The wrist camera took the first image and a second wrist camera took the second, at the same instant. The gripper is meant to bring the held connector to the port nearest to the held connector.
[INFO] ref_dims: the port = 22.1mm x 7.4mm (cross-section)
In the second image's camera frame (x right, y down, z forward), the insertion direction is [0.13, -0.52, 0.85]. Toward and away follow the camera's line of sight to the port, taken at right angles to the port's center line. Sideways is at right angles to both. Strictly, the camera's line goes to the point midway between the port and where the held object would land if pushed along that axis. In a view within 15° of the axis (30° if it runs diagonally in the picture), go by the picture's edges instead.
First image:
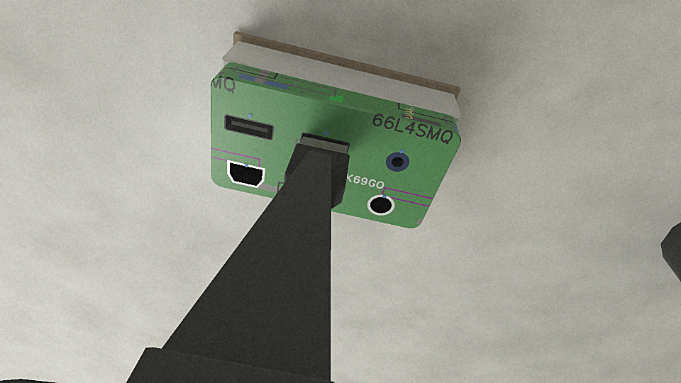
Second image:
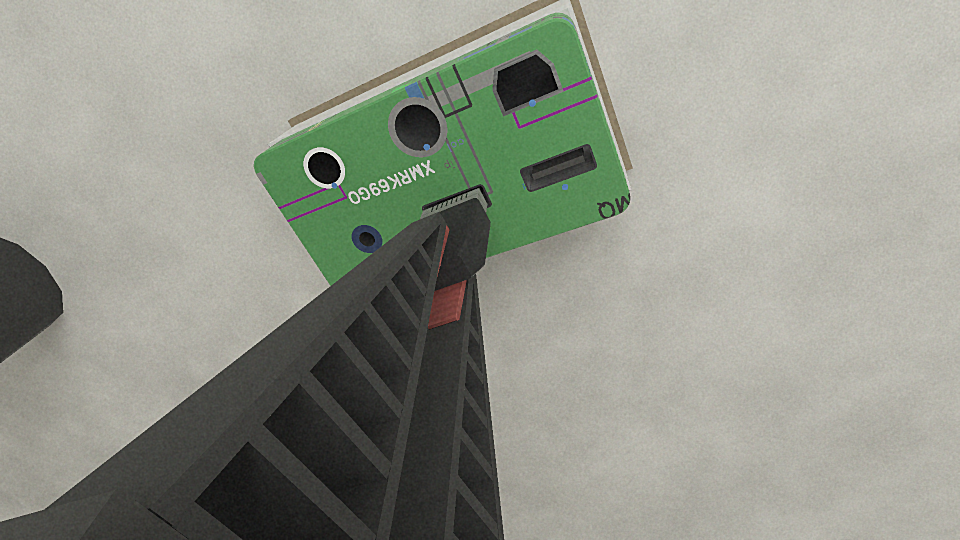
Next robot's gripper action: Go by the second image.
Swing the held connector's back end 3° to the left and 2° nearer to the camera, pivoting on its leading end. Then slide it straight in.
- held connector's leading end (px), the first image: (324, 147)
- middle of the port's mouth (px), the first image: (324, 145)
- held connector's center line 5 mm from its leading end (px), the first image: (323, 152)
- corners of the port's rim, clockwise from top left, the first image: (302, 133), (348, 143), (345, 156), (300, 146)
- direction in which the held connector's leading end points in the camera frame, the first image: [0.09, -0.57, 0.82]
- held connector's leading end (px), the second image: (454, 207)
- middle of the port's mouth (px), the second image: (456, 206)
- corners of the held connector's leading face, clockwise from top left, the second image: (422, 210), (478, 187), (487, 204), (432, 226)
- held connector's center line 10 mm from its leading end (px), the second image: (450, 222)
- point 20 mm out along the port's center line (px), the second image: (445, 233)
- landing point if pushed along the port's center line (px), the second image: (455, 205)
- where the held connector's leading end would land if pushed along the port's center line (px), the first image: (324, 145)
